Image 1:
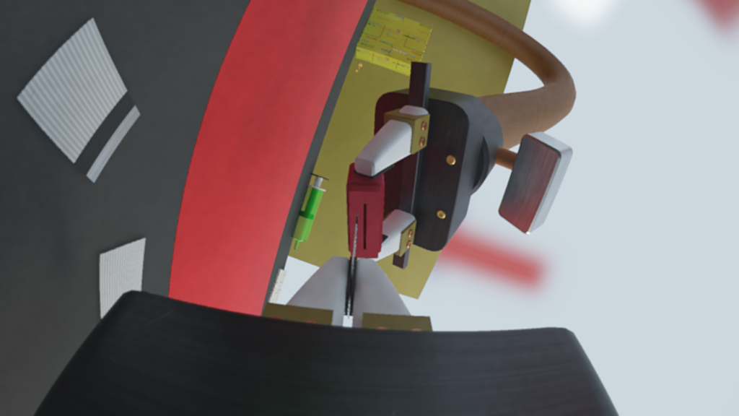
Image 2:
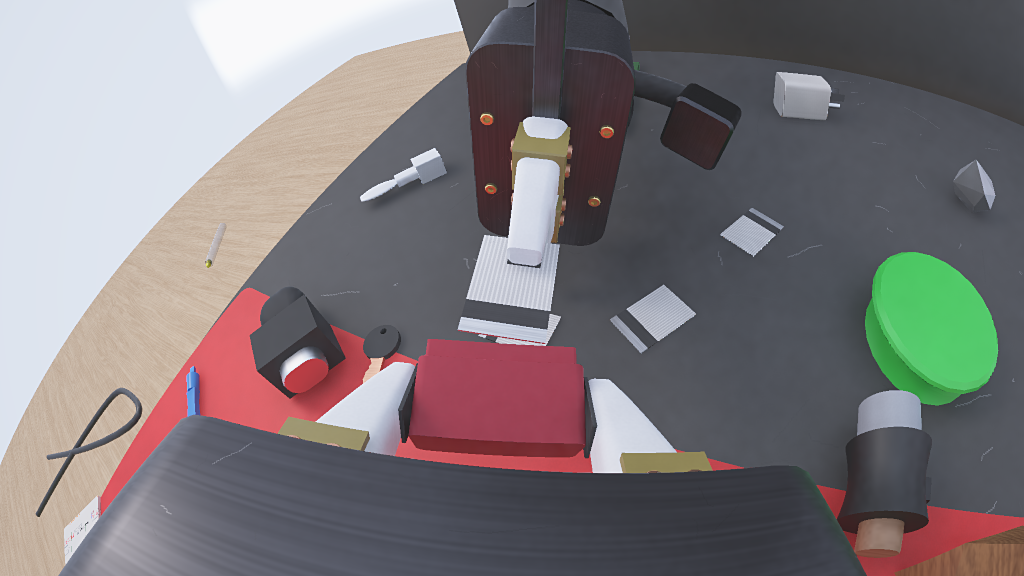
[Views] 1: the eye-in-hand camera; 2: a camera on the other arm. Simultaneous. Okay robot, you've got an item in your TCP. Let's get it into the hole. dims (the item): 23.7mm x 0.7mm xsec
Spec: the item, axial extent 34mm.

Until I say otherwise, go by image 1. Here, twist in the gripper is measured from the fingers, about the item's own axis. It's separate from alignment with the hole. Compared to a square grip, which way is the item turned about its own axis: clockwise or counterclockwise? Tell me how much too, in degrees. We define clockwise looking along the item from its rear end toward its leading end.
0°

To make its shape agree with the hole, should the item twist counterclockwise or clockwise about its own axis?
Counterclockwise

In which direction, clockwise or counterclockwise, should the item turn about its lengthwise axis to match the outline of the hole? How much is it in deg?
Counterclockwise, 4°

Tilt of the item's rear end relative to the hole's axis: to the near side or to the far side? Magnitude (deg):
Near side, 8°

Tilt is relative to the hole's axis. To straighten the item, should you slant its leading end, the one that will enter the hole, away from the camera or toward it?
toward

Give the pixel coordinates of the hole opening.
[364, 227]

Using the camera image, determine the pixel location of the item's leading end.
[355, 237]

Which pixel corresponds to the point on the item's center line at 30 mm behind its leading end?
[351, 284]

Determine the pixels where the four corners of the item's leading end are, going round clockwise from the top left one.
[356, 212], [358, 212], [354, 260], [352, 260]

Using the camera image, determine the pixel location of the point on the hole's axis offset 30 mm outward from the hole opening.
[362, 278]

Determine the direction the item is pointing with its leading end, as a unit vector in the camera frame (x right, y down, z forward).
[0.02, -0.43, 0.90]

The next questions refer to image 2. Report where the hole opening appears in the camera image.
[501, 354]

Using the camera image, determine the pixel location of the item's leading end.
[501, 336]

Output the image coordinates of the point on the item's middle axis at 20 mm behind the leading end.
[513, 277]

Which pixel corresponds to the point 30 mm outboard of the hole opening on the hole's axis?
[505, 259]

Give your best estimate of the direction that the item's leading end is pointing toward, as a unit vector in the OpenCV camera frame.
[-0.18, 0.81, -0.55]

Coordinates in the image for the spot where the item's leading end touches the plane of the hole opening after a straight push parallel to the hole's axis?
[499, 360]

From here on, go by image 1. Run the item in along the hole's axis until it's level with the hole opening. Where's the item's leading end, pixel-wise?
[356, 227]
